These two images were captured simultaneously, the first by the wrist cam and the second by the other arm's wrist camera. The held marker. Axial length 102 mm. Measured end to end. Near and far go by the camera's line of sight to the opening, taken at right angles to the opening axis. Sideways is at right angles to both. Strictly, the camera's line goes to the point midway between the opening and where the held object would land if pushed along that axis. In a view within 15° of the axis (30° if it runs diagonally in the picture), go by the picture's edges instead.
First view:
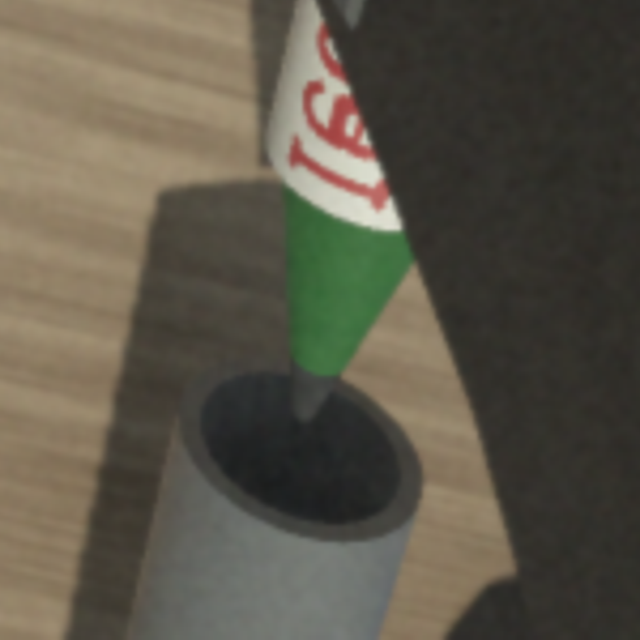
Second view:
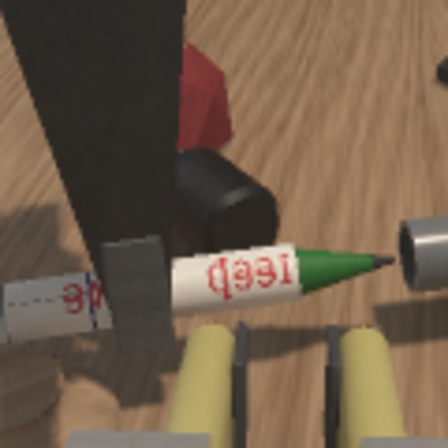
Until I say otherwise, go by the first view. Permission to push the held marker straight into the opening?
Yes. It's lined up and straight, so slide it straight in.
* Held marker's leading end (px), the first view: (302, 414)
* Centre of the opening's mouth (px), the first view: (298, 444)
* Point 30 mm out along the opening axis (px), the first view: (380, 137)
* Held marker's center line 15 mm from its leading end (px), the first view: (341, 264)
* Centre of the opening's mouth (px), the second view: (407, 256)
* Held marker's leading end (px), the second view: (395, 259)
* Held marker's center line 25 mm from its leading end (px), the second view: (292, 273)
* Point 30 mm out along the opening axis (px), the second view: (283, 272)
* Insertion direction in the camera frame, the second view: [0.98, -0.14, 0.13]
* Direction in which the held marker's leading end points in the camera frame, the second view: [0.98, -0.14, 0.13]
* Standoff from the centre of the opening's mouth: 3.0 mm
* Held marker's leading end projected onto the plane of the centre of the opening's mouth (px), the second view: (407, 258)
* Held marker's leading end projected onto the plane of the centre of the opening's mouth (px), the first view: (295, 442)
